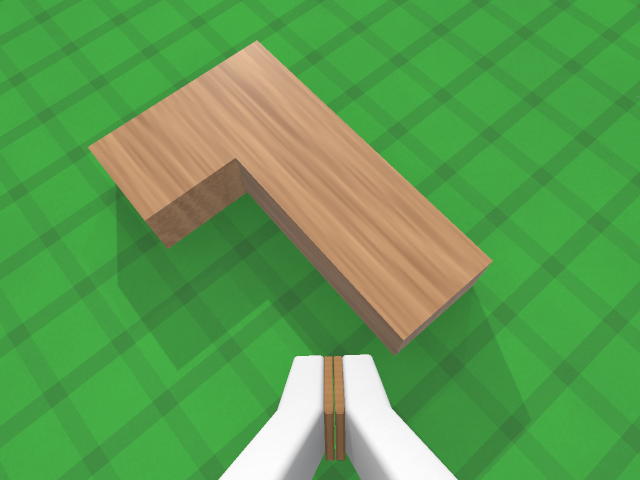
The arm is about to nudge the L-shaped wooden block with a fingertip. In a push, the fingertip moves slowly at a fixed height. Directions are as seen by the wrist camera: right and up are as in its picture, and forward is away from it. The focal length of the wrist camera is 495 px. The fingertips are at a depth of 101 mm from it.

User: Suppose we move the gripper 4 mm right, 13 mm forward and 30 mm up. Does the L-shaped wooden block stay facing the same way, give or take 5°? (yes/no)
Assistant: no

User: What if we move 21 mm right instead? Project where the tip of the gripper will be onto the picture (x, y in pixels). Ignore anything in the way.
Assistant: (434, 377)

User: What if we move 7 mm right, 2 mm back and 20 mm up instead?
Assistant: (367, 278)
